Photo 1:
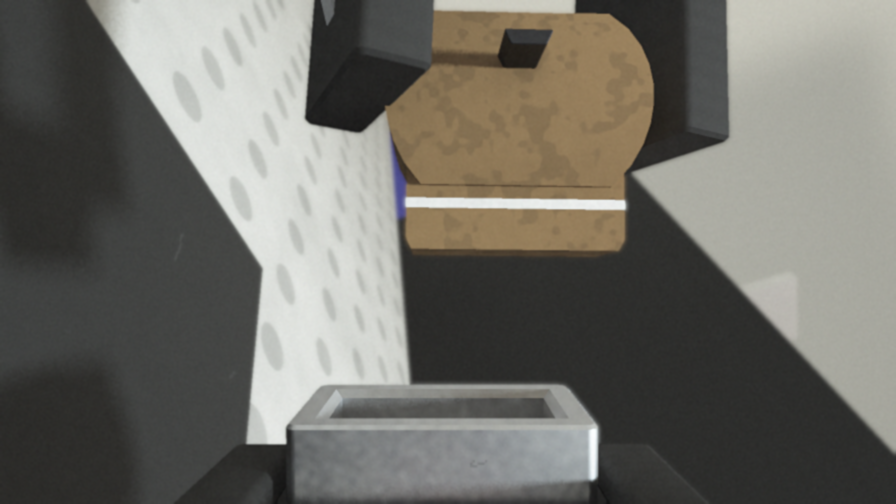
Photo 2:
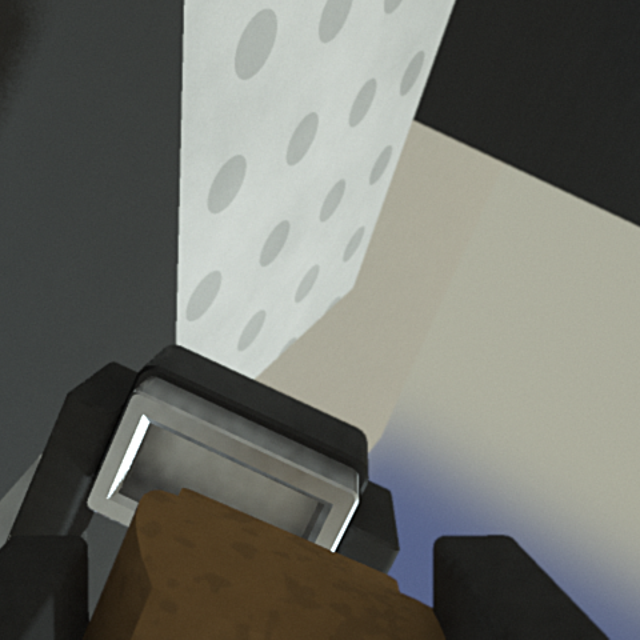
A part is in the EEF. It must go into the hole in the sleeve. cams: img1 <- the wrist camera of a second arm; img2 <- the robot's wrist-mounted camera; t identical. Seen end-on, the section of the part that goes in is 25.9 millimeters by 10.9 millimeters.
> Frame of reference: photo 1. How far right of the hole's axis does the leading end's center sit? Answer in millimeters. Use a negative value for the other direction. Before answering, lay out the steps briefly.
Leading end at (509, 253), hole at (442, 402)
Gap along the axis ≈ 18.1 mm
Pushed straight in, it lands at (509, 395)
Its miss has a component of 66.9 px right
Scale that way ≈ 8.07 px/mm
Offset = 66.9 / 8.07 = 8.3 mm
Answer: 8.3

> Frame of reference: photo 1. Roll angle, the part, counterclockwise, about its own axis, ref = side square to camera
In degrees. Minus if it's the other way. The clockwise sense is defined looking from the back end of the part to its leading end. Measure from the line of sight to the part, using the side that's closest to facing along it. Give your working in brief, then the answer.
Across its leading end, its midline runs from (412, 252) to (606, 254)
Square to the camera, that would run from (413, 253) to (609, 253)
So it's rolled about 7° counterclockwise
Answer: 7

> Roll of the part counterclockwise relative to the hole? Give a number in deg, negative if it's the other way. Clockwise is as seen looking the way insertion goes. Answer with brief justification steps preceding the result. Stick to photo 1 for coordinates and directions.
Across its leading end, its midline runs from (412, 252) to (606, 254)
Matched to the hole, that would run from (412, 252) to (607, 253)
So it's rolled about 2° counterclockwise
Answer: 2

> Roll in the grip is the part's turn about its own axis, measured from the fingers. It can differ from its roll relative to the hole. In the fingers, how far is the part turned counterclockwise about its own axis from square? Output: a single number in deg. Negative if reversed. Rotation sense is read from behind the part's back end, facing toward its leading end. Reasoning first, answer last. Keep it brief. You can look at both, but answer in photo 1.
Across its leading end, its midline runs from (412, 252) to (606, 254)
Square in the fingers, that would run from (419, 248) to (589, 256)
So it's rolled about 23° clockwise
Answer: -23

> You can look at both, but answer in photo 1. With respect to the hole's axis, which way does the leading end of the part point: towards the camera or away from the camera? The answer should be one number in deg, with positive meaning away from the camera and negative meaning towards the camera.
-6

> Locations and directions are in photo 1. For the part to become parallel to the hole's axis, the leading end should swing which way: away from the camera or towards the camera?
away

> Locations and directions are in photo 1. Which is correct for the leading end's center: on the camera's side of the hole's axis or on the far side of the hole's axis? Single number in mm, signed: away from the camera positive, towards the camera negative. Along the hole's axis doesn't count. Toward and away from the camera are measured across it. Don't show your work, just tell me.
3.5

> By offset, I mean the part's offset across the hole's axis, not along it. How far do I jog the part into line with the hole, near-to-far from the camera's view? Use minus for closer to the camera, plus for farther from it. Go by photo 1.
-3.5 mm
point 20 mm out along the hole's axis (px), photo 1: (442, 237)
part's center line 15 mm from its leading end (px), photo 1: (509, 136)
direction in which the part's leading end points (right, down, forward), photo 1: [-0.01, 1.00, -0.08]
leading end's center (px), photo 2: (270, 572)
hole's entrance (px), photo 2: (218, 501)
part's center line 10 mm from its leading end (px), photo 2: (265, 611)
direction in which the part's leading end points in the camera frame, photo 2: [0.08, -0.07, 0.99]
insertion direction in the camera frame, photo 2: [0.13, -0.16, 0.98]
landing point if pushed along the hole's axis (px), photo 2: (284, 508)

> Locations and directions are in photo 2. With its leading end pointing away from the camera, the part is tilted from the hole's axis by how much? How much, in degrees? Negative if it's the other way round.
6

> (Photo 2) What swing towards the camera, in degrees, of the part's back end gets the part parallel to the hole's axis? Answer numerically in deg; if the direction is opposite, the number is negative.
-6
